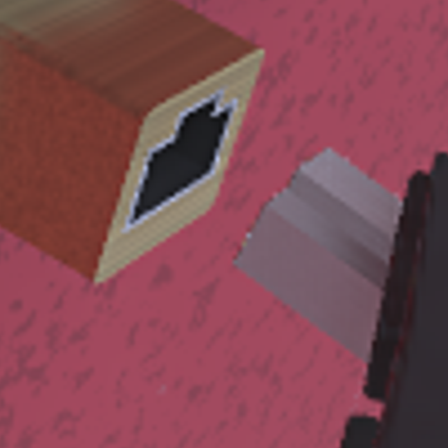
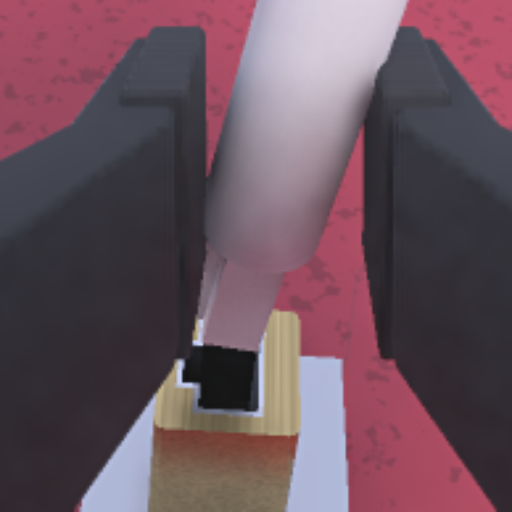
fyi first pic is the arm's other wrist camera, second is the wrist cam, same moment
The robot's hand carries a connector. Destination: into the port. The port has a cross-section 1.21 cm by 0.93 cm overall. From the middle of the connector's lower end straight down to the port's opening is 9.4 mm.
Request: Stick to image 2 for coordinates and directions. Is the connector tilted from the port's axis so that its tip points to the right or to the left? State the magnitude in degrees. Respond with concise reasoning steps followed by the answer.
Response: Tip at (231, 308)
30 mm back along its center line: (291, 120)
If it were straight, that would be at (252, 115)
The difference has a component of 39.0 px to the right
At about 9.49 px/mm, that's 39.0 / 9.49 = 4.1 mm
Its tail end leans asin(4.1 / 30) = 8° that way, so its tip points to the left
So: left, 8 deg
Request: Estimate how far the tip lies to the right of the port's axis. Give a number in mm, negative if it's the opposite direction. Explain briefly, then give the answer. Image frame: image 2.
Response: Tip at (231, 308), port at (230, 366)
Gap along the axis ≈ 9.4 mm
Pushed straight in, it lands at (225, 359)
Its miss has a component of 5.4 px to the left
Scale that way ≈ 8.13 px/mm
Offset = 5.4 / 8.13 = 0.7 mm
So: -0.7
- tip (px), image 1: (284, 206)
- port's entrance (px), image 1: (182, 162)
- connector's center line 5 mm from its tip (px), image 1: (332, 241)
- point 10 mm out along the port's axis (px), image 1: (282, 219)
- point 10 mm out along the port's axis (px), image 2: (236, 311)
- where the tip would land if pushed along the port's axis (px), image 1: (190, 152)
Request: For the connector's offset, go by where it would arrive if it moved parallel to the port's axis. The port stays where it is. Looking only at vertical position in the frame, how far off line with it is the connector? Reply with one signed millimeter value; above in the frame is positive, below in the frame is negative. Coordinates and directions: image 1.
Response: +1.1 mm
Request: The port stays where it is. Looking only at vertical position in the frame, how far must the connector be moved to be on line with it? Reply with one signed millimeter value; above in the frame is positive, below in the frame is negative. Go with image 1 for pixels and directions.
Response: -1.1 mm
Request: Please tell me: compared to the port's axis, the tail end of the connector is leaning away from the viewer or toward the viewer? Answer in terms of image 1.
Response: away
